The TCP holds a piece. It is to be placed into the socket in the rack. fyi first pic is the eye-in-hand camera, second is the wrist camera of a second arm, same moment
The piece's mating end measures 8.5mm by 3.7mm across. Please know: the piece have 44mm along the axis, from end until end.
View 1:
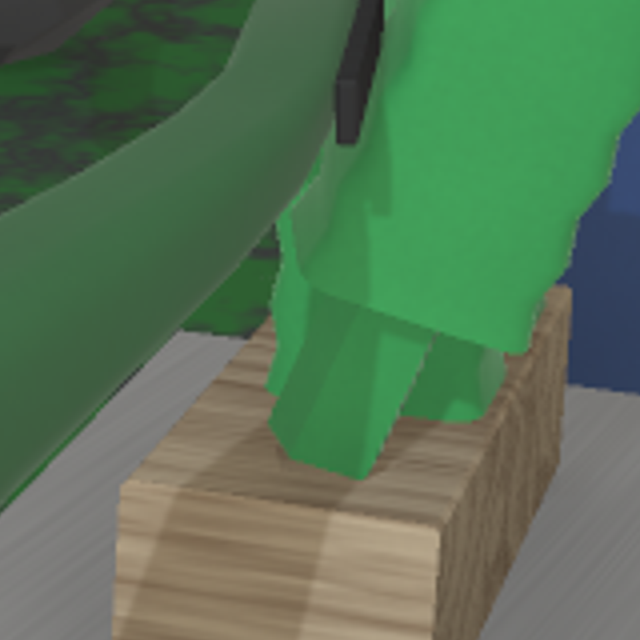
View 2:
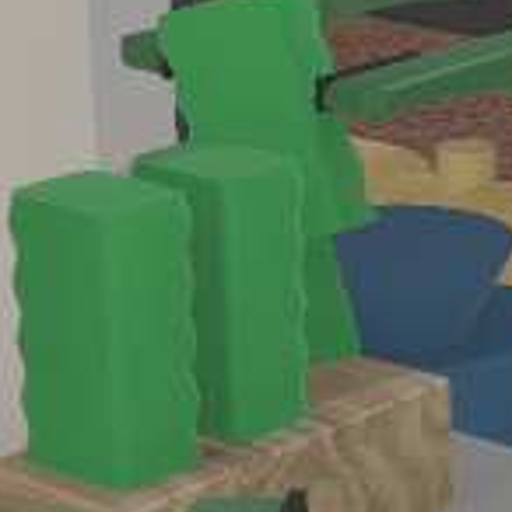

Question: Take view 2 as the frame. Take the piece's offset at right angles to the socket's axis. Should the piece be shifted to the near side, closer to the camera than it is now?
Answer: Yes
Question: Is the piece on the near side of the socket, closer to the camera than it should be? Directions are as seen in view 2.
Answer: No
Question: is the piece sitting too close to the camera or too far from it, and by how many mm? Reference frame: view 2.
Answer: too far from the camera, 1.2 mm
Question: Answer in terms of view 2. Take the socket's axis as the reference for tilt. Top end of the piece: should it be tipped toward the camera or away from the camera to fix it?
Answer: toward
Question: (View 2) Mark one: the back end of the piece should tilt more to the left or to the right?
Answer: right
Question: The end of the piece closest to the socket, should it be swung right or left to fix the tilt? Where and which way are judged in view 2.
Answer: It should be swung left.
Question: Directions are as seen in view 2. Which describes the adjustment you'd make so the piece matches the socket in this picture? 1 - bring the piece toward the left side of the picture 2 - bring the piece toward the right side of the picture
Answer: 1
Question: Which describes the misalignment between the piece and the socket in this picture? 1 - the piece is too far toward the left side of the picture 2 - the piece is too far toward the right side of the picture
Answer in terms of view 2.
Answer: 2
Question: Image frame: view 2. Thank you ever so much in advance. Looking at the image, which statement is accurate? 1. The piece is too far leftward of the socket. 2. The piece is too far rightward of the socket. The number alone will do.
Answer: 2
